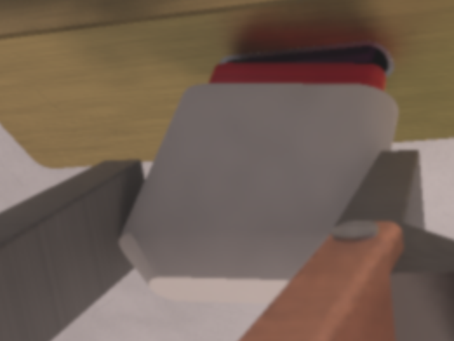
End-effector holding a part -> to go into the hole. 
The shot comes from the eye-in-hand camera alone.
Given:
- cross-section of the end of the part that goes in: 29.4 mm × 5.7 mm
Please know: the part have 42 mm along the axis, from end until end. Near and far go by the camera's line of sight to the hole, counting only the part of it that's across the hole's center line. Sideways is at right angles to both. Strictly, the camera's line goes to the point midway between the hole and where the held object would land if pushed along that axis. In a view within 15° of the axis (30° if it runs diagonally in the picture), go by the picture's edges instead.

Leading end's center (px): [300, 74]
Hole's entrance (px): [305, 67]
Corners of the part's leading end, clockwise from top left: [210, 61], [382, 63], [388, 87], [222, 86]
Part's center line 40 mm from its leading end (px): [235, 280]
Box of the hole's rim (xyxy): [218, 43, 393, 89]
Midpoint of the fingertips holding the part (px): [266, 201]
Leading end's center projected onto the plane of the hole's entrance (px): [304, 66]
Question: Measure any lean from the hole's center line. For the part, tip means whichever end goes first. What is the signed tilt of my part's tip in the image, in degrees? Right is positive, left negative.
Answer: -5°
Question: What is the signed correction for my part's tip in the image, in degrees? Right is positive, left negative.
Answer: 5°
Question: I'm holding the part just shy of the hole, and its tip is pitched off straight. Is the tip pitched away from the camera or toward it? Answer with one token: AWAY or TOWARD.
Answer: TOWARD
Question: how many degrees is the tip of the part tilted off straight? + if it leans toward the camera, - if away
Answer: +2°
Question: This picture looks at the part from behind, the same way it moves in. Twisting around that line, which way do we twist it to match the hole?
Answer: Counterclockwise.
